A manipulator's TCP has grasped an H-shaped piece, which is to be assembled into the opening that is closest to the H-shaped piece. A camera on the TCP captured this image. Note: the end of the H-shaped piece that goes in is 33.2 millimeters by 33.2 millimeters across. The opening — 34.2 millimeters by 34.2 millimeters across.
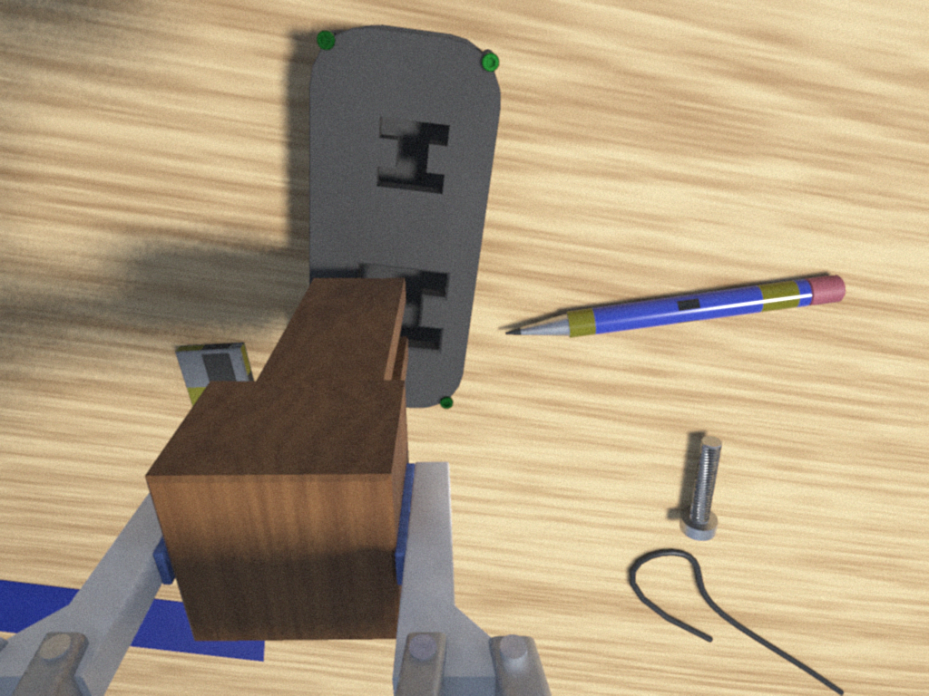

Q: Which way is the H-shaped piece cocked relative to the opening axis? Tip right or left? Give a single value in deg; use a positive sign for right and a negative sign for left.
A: 0
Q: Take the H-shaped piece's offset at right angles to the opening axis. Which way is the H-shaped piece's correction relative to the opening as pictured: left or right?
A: Right
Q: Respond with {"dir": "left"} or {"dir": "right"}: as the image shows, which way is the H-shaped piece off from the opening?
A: {"dir": "left"}
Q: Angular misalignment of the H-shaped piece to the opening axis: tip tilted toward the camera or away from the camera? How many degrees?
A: away, 1°
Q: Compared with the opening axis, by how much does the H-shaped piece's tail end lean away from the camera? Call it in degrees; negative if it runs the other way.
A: -1
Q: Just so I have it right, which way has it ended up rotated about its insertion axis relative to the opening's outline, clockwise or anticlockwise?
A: Anticlockwise
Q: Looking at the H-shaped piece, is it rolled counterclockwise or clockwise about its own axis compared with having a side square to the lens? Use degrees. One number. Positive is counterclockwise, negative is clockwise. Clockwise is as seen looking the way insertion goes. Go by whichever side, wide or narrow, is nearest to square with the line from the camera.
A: 20
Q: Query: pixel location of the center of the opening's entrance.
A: (400, 309)
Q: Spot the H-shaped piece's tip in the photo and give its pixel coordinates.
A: (362, 319)
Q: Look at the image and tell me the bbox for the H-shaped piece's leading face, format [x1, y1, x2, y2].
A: [315, 277, 407, 358]
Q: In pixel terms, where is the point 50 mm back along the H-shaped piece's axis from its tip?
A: (340, 387)
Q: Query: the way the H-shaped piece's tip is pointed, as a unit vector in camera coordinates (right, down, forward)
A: [-0.01, -0.46, 0.89]
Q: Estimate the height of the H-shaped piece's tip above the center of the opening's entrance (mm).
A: 12.0 mm
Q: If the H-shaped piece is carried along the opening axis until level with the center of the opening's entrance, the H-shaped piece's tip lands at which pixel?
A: (366, 305)
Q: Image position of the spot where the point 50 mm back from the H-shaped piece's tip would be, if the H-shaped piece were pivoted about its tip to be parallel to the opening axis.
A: (339, 390)
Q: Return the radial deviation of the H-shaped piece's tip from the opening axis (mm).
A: 13.1 mm
